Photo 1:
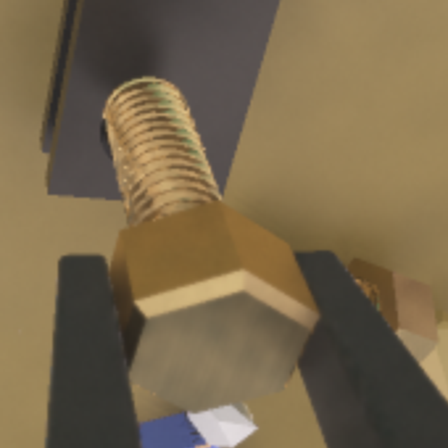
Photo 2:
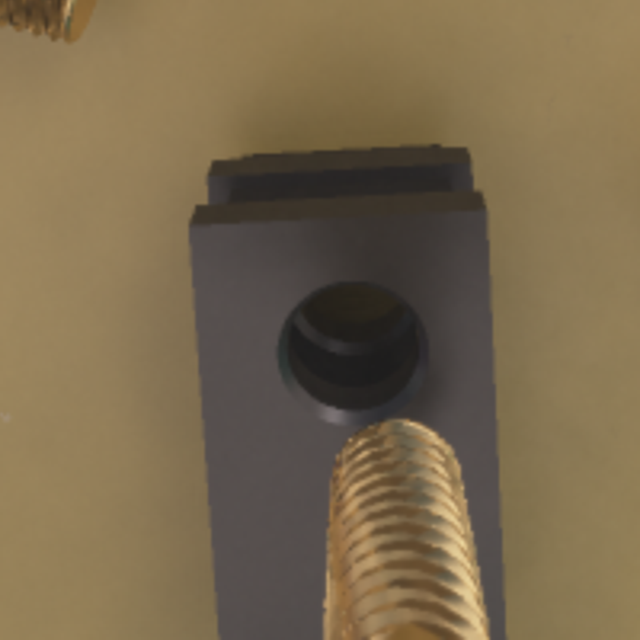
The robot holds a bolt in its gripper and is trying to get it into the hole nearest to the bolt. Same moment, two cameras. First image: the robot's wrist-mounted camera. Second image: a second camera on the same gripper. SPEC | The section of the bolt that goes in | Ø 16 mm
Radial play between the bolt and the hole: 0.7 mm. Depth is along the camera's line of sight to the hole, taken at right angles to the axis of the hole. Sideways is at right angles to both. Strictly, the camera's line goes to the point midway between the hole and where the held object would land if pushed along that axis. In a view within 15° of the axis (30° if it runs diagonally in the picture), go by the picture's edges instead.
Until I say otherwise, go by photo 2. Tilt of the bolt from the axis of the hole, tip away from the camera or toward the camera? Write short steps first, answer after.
If it were straight, the bolt would be seen about 38° from end-on
It's seen about 33° from end-on
Its back end leans 38 - 33 = 5° toward the camera, so its tip points away from the camera
So: Away

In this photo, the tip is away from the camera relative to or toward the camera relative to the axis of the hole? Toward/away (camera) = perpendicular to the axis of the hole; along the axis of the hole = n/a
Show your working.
Photo 2: tip at (395, 480), hole at (353, 353)
Photo 1: tip at (144, 108), hole at (146, 130)
Let g be the gap along the axis, d the offset away from photo 2's camera, and s the offset to the right in photo 2
s ≈ 4.7 mm
In photo 2 it looks 13.7 mm out along the axis: 0.53 g + 0.85 d - 0.03 s = 13.7
In photo 1 it looks -4.2 mm out along the axis: 0.58 g - 0.71 d - 0.4 s = -4.2
Solving: g = 9.0 mm, d = 10.6 mm
So: Away
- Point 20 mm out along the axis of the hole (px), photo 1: (168, 190)
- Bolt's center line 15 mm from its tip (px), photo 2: (402, 570)
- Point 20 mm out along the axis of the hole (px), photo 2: (353, 462)
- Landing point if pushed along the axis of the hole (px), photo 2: (392, 429)
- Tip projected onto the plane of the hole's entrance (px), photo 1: (135, 84)
